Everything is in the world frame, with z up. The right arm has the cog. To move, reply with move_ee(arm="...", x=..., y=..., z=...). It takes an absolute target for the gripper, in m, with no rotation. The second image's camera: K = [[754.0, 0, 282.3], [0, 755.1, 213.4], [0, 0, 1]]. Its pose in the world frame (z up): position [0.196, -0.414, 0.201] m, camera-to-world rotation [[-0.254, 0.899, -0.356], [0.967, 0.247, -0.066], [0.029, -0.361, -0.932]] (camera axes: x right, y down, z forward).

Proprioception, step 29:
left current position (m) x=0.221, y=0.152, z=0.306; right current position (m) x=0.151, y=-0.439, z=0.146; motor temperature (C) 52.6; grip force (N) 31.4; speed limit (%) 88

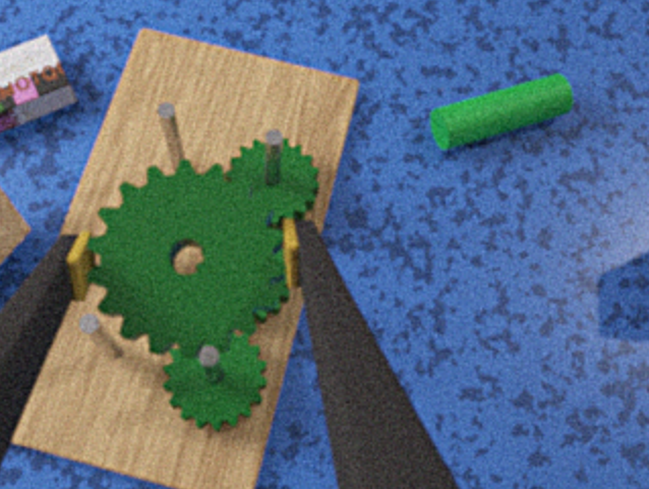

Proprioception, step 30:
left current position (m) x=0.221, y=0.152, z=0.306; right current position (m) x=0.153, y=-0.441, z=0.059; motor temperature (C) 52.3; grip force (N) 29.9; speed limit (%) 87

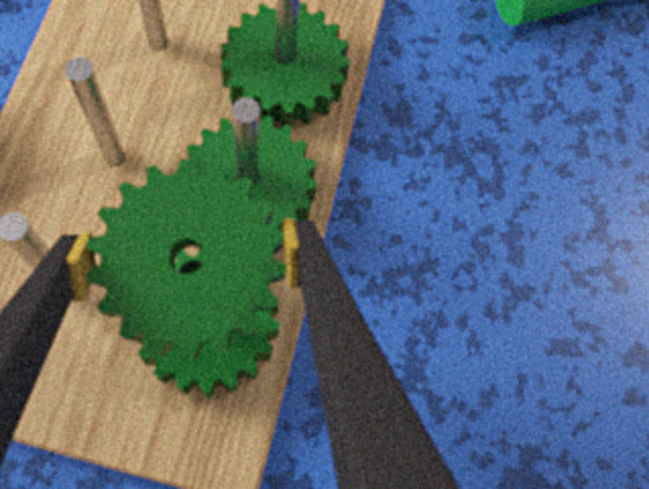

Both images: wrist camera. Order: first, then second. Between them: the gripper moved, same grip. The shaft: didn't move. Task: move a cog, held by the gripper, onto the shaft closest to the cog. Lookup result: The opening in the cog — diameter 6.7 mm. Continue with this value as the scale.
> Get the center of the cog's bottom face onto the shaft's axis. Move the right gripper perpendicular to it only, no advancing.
move_ee(arm="right", x=0.154, y=-0.441, z=0.059)
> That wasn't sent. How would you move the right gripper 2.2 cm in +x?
move_ee(arm="right", x=0.175, y=-0.441, z=0.059)
